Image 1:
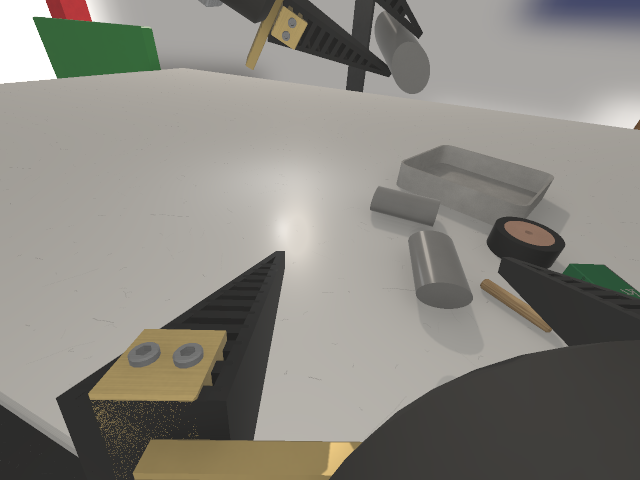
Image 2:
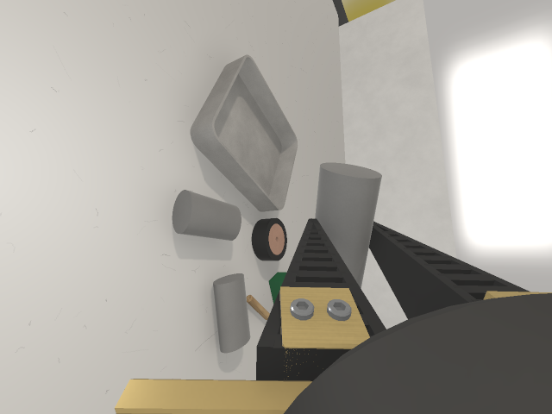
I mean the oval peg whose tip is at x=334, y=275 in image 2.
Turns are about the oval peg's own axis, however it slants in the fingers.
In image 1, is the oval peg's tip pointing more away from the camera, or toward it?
toward

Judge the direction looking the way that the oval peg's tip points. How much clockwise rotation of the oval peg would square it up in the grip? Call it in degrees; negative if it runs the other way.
23

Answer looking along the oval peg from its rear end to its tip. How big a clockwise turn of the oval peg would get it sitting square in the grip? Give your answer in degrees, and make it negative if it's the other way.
23

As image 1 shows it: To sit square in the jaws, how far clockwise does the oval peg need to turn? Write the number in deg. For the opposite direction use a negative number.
-23

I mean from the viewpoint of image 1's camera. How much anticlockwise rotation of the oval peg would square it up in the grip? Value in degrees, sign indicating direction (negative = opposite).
23
